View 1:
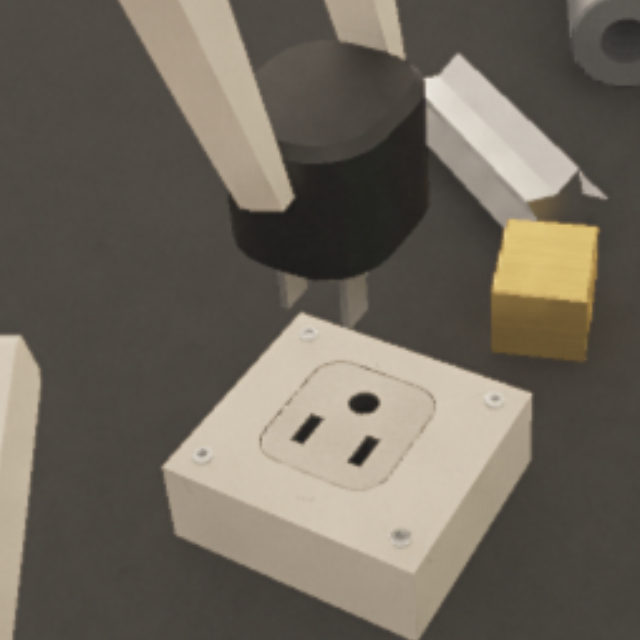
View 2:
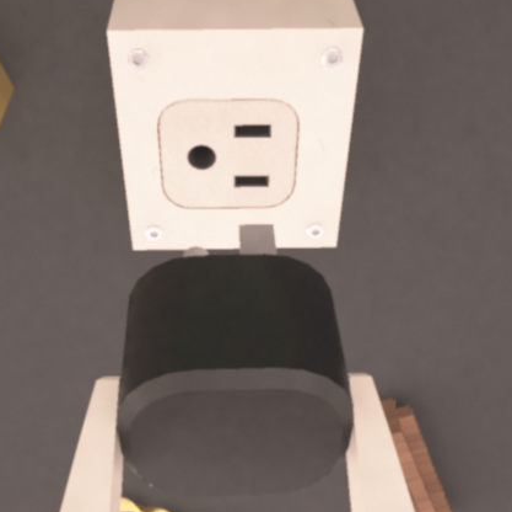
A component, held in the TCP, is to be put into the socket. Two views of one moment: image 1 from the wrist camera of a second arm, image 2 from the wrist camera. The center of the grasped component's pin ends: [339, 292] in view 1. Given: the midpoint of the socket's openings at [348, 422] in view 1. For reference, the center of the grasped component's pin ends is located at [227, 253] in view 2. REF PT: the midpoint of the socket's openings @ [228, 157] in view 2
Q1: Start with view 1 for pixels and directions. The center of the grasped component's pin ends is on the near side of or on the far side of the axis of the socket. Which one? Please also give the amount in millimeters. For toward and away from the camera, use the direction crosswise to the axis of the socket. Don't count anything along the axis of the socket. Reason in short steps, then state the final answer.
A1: View 1: leading end at [339, 292], socket at [348, 422]
View 2: leading end at [227, 253], socket at [228, 157]
Let g be the gap along the axis, d the offset away from view 1's camera, and s the offset to the right in view 1
s ≈ 0.2 mm
In view 1 it looks 23.4 mm out along the axis: 0.7 g + 0.71 d = 23.4
In view 2 it looks -0.8 mm across the axis (right is positive): -0.84 d - 0.54 s = -0.8
Solving: g = 32.6 mm, d = 0.8 mm
So: 0.8 mm to the far side
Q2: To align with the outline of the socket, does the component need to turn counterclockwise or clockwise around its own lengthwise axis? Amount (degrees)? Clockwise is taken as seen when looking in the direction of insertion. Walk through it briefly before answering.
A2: Across its leading end, its midline runs from [306, 281] to [373, 303]
Matched to the socket, that would run from [306, 281] to [373, 303]
So it's rolled about 0°
So: 0°
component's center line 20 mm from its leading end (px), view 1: [331, 204]
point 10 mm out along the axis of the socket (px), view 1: [345, 385]
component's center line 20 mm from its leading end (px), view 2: [231, 330]
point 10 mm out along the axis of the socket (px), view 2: [229, 183]
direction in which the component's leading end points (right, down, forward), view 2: [-0.03, -0.69, 0.72]
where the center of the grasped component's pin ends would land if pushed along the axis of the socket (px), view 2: [225, 158]
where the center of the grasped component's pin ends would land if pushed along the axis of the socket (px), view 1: [349, 419]
